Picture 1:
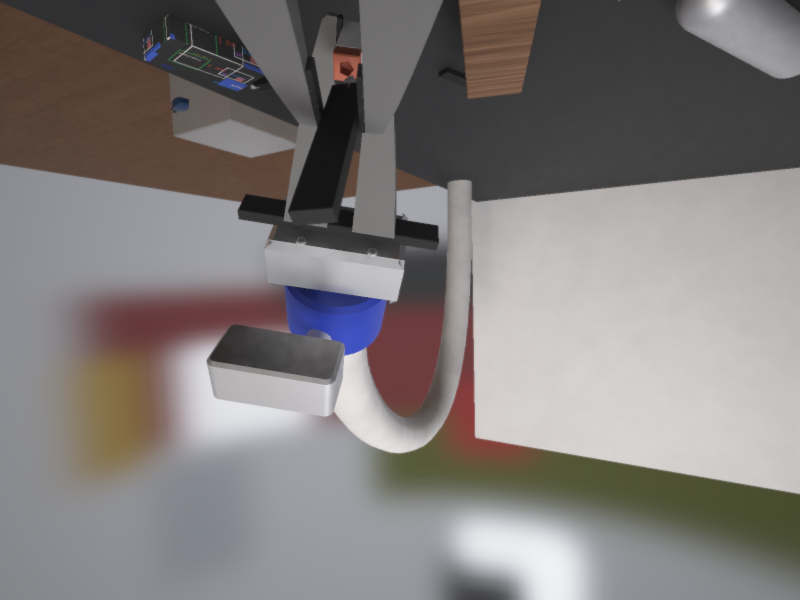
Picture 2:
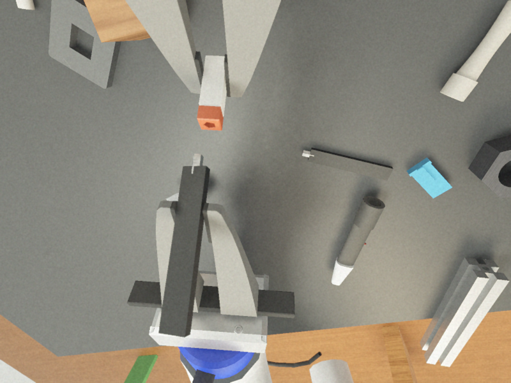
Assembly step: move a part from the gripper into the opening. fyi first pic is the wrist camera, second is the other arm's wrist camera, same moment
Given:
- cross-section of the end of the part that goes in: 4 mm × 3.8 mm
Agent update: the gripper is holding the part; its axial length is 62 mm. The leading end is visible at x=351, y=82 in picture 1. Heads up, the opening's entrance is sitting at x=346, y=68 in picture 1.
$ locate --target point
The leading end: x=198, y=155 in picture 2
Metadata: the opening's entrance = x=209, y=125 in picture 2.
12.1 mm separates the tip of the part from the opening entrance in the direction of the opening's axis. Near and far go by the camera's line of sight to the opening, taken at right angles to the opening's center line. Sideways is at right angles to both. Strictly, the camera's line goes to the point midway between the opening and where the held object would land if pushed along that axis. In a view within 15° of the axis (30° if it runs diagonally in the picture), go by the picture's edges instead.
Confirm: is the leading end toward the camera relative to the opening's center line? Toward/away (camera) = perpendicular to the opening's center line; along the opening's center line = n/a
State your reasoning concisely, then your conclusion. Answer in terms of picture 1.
Picture 1: leading end at x=351, y=82, opening at x=346, y=68
Picture 2: leading end at x=198, y=155, opening at x=209, y=125
Let g be the gap along the axis, d the offset away from picture 1's camera, and s the offset to the right in picture 1
s ≈ 2.7 mm
In picture 1 it looks 2.6 mm out along the axis: 0.41 g + 0.91 d - 0.02 s = 2.6
In picture 2 it looks 11.8 mm out along the axis: 0.88 g - 0.47 d - 0.03 s = 11.8
Solving: g = 12.1 mm, d = -2.6 mm
Answer: yes
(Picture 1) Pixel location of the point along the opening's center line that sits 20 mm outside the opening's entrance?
x=336, y=98
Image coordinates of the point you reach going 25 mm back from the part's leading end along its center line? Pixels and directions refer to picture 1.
x=339, y=125
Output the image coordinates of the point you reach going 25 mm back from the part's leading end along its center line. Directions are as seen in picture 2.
x=189, y=220
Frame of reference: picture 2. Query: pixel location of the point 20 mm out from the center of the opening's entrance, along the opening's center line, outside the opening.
x=203, y=174
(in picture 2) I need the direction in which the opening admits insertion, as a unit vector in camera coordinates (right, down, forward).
[0.07, -0.96, 0.25]
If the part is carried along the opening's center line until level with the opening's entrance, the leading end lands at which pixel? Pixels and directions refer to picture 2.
x=202, y=126
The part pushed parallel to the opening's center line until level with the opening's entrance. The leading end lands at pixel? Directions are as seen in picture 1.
x=356, y=64
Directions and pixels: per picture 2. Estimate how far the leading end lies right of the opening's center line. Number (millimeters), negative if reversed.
-2.9
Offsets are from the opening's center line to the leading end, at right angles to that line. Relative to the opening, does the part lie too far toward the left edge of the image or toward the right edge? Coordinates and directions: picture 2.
It lies too far toward the left edge.
